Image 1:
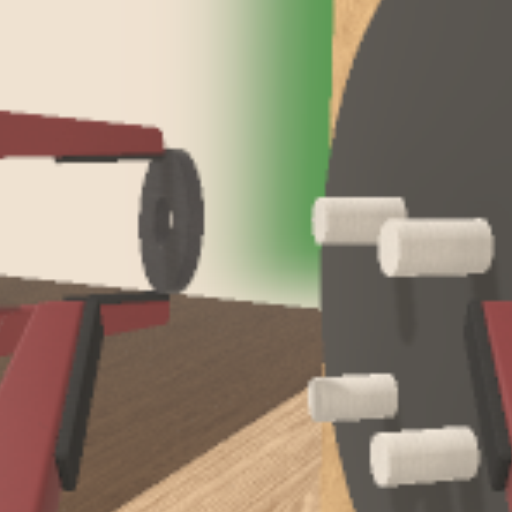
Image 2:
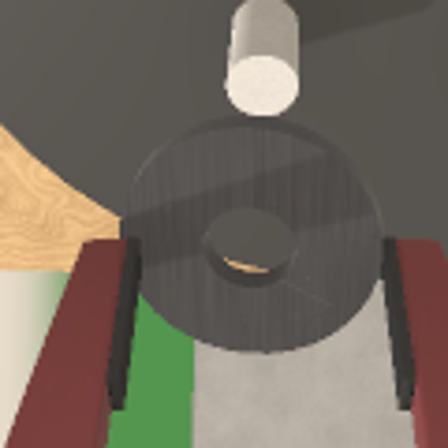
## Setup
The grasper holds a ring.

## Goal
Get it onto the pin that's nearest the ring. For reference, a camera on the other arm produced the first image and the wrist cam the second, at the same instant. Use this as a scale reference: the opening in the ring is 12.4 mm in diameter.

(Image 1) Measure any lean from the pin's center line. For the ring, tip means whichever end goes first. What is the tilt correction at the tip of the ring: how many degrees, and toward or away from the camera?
10° toward the camera
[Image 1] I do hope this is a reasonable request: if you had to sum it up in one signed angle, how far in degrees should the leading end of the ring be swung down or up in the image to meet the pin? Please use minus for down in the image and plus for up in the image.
+3°
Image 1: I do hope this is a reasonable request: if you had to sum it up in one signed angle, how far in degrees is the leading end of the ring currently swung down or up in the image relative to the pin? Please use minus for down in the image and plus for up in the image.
-3°
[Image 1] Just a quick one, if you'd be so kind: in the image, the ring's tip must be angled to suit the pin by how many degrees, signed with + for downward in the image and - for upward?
-3°
